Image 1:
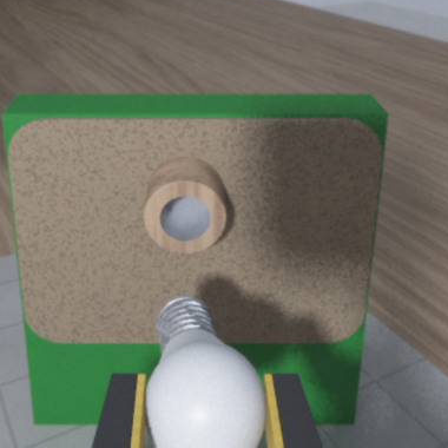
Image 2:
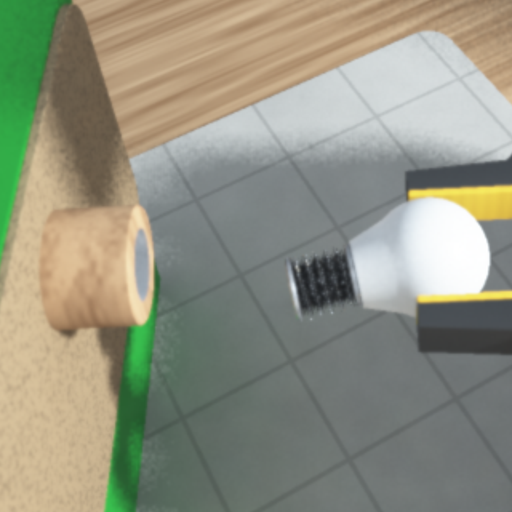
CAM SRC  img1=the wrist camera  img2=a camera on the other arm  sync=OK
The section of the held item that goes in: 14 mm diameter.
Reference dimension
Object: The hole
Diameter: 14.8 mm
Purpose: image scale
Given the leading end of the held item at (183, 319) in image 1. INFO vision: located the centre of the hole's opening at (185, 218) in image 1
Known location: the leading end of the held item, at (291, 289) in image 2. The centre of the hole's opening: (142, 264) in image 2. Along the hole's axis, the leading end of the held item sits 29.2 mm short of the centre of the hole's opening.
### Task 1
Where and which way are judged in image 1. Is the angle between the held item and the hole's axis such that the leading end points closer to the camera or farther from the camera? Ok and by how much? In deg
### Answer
farther, 3°
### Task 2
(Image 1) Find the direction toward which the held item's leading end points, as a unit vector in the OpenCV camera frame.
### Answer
[-0.16, -0.26, 0.95]
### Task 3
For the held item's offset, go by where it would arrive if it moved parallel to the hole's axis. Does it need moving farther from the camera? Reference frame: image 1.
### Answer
No.
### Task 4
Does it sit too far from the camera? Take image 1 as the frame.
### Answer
Yes.
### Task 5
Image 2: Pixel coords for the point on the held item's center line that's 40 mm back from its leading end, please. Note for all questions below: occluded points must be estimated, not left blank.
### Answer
(475, 247)
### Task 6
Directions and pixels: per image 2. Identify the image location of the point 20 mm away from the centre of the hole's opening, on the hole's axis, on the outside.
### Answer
(240, 258)
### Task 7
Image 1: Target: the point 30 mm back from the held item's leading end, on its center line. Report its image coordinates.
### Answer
(205, 407)
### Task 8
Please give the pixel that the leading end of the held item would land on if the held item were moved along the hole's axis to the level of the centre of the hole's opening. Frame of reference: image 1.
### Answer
(184, 253)
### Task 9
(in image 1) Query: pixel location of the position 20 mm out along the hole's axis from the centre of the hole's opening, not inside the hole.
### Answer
(184, 258)
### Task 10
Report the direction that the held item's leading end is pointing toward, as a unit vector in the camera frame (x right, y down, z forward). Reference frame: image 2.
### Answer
[-0.98, 0.21, -0.05]
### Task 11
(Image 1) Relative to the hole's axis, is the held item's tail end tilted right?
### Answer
yes
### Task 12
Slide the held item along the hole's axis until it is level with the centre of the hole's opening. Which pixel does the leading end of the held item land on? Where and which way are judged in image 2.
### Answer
(152, 297)
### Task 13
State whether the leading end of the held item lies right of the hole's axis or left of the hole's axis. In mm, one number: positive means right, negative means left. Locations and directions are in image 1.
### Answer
-0.1
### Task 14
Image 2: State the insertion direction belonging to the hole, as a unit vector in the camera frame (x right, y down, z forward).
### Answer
[-1.00, 0.06, 0.02]
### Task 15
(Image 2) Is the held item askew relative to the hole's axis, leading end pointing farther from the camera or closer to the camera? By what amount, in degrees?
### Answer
closer, 2°
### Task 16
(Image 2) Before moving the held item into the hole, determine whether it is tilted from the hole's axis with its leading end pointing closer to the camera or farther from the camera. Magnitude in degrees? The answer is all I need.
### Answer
closer, 2°
